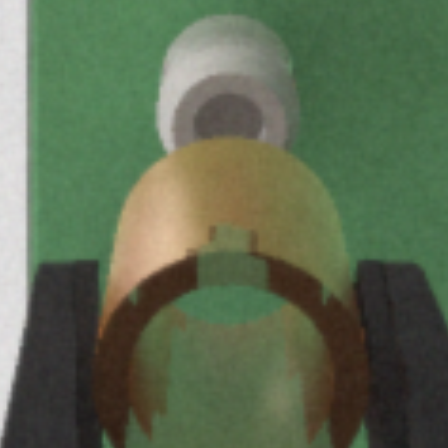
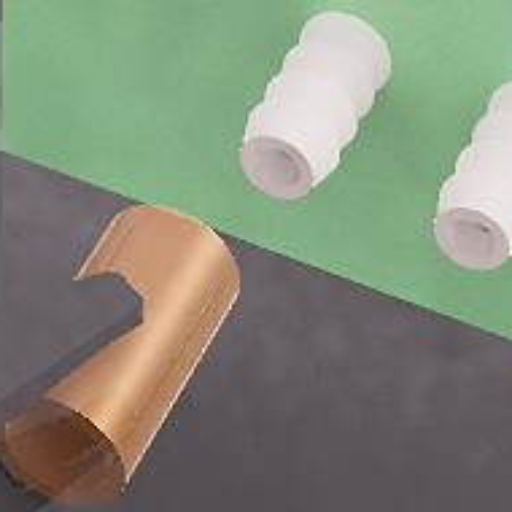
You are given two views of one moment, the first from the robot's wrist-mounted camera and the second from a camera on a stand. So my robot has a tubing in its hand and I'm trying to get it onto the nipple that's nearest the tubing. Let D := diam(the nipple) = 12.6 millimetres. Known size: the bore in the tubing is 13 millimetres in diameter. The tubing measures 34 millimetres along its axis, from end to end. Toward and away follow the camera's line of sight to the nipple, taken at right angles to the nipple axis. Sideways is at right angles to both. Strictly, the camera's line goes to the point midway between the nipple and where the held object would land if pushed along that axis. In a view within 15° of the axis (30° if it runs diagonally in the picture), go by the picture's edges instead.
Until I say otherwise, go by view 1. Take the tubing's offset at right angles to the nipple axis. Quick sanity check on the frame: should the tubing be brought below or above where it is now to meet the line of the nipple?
Above
